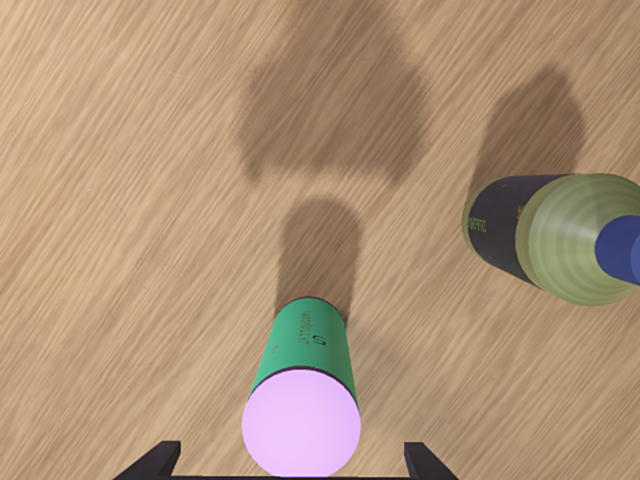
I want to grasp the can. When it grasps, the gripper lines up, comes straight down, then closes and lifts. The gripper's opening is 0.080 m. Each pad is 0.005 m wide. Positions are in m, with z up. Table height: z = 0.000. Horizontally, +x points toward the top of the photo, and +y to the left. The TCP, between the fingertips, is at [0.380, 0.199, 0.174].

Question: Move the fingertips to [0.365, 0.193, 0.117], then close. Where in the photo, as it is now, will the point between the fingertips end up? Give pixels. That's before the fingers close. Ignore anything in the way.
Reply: [312, 409]

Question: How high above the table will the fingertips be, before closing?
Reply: 0.117 m

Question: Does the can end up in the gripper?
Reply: Yes
